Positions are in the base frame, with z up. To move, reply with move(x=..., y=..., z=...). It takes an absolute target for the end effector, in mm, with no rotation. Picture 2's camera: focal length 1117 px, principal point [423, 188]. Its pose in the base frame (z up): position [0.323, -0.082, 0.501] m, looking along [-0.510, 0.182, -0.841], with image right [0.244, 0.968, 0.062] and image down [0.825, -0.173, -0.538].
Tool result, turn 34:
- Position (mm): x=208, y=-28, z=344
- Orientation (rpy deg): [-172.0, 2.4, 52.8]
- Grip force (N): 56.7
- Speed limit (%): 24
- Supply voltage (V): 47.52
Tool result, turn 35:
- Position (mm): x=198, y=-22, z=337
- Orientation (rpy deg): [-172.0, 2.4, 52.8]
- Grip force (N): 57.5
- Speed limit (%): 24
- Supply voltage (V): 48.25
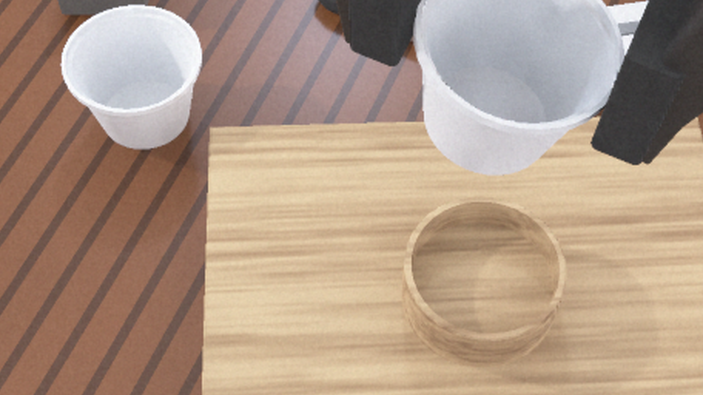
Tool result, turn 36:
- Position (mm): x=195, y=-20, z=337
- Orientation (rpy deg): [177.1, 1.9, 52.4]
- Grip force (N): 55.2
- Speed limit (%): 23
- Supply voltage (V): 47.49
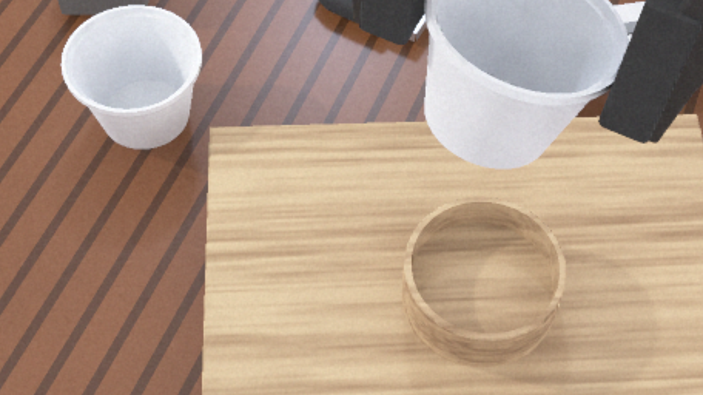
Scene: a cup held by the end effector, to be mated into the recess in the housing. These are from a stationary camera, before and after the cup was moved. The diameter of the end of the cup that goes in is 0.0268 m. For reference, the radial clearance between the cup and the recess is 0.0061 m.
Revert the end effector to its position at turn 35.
move(x=198, y=-22, z=337)
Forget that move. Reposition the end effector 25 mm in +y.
move(x=195, y=5, z=337)
